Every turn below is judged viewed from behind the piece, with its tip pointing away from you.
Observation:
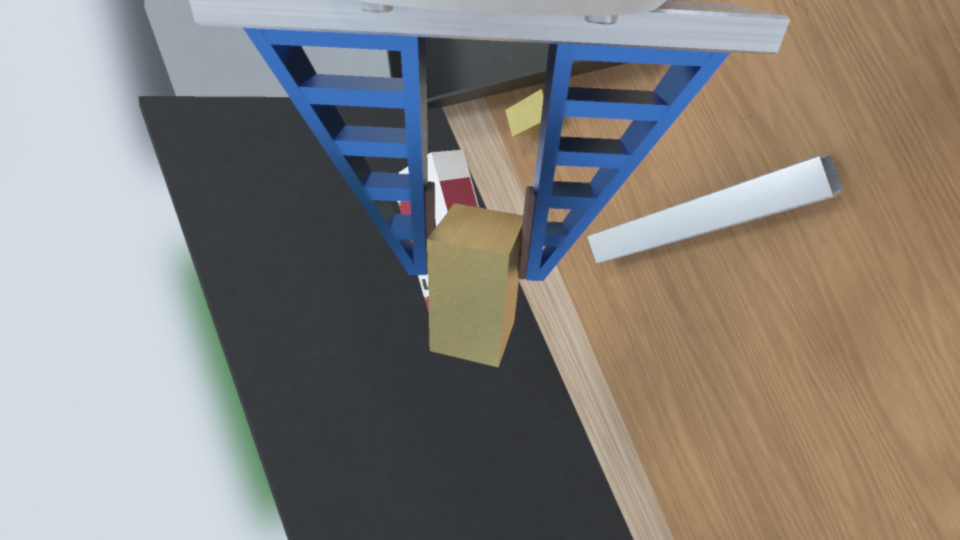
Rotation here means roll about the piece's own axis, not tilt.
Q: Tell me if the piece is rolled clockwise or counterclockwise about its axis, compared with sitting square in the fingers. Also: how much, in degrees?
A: Clockwise, 14.6 degrees
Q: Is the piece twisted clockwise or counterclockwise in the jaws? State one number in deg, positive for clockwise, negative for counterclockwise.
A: 14.6
